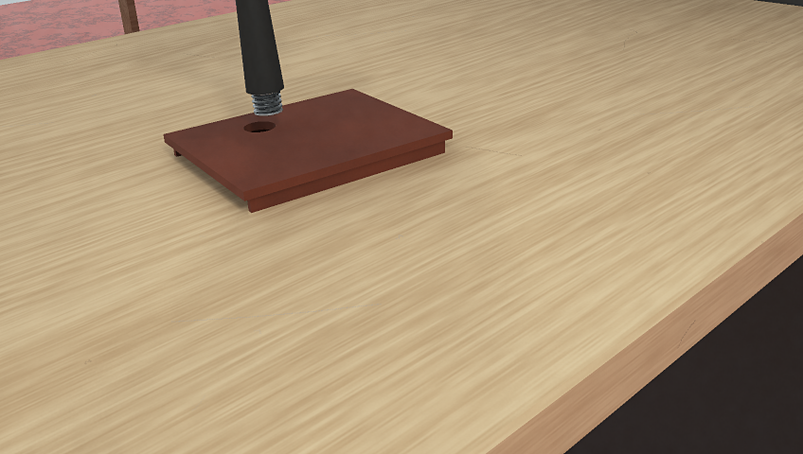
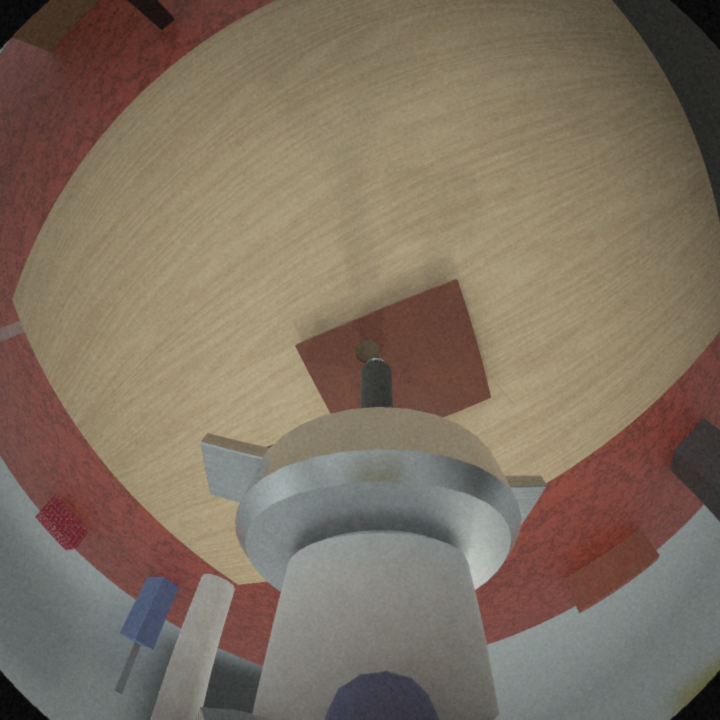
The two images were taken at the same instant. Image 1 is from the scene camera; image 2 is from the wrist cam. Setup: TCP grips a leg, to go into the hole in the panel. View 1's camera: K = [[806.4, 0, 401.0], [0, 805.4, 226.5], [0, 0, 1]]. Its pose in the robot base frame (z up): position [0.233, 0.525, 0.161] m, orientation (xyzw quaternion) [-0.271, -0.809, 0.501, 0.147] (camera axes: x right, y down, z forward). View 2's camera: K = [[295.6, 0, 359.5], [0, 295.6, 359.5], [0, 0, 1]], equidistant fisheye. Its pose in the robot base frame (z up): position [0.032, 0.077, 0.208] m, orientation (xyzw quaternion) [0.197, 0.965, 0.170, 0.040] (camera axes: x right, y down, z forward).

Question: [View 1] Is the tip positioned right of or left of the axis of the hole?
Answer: right
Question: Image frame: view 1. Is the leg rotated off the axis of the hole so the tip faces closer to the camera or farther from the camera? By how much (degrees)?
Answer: 2 degrees closer
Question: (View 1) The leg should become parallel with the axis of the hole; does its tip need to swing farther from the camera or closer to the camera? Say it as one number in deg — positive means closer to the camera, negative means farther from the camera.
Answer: -2
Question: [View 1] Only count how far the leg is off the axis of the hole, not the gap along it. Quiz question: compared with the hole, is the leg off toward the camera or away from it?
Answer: Toward it
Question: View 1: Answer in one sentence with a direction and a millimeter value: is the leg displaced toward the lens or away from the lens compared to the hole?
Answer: It is displaced 8 mm toward the lens.
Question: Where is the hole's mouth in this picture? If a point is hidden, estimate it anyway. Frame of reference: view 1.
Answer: (259, 126)
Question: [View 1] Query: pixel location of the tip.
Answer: (268, 112)
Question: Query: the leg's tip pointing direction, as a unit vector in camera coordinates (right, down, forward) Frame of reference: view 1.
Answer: [0.07, 0.90, 0.43]
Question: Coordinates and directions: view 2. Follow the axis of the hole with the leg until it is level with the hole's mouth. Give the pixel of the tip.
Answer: (375, 362)
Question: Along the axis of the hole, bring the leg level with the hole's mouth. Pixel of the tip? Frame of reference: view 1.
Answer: (270, 130)
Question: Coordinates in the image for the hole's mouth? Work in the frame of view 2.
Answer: (368, 352)
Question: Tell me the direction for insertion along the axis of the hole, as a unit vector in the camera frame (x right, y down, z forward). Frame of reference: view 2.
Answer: [0.01, -0.34, 0.94]
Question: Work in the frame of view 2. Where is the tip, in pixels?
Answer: (376, 368)
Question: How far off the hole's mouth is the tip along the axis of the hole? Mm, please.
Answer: 10 mm
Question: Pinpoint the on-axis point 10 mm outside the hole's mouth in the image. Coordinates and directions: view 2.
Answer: (368, 356)
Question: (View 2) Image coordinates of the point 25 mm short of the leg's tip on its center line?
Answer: (376, 382)
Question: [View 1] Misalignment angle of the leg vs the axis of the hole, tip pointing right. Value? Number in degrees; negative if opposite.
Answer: 2
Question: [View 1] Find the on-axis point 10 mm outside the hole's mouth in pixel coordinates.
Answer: (257, 109)
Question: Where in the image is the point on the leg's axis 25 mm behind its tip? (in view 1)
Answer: (261, 65)
